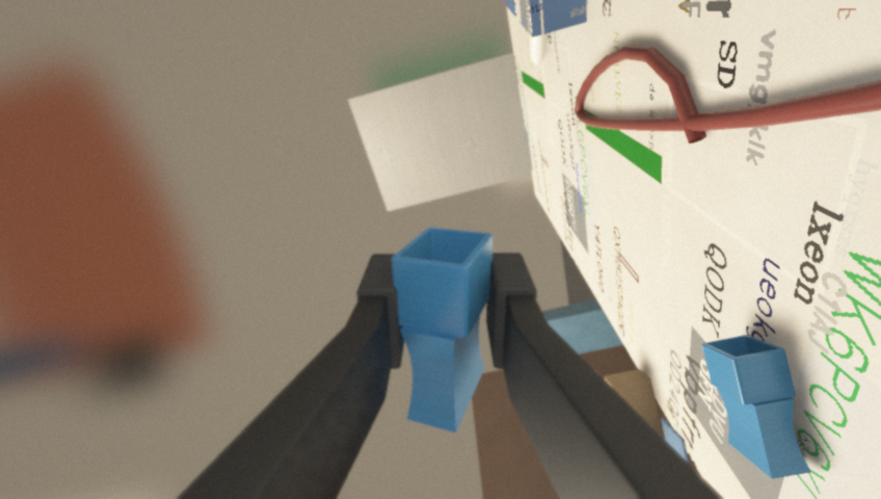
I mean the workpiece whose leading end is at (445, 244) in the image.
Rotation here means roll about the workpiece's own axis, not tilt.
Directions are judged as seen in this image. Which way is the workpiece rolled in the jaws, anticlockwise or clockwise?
clockwise

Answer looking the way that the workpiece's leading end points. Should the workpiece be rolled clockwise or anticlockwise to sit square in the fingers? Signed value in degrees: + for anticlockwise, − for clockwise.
-20

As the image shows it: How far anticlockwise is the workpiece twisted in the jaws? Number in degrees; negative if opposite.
-20

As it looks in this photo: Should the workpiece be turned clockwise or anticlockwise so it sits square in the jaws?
anticlockwise
